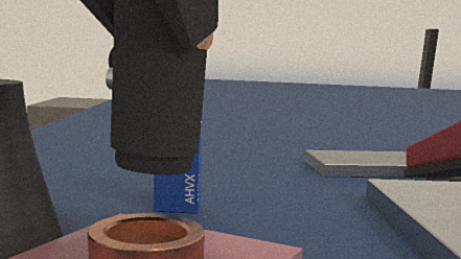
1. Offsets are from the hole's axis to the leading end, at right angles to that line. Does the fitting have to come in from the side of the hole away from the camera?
Yes

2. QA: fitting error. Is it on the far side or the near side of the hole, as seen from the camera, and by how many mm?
Far side, 8.6 mm

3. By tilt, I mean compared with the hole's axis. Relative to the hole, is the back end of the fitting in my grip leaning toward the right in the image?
Yes

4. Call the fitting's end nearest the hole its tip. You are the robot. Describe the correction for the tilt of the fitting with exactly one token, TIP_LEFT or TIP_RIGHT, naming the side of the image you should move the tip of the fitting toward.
TIP_RIGHT

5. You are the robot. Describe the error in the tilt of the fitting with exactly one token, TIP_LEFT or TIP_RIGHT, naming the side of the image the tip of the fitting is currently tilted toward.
TIP_LEFT

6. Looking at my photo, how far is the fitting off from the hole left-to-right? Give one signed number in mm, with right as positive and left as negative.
+2.6 mm
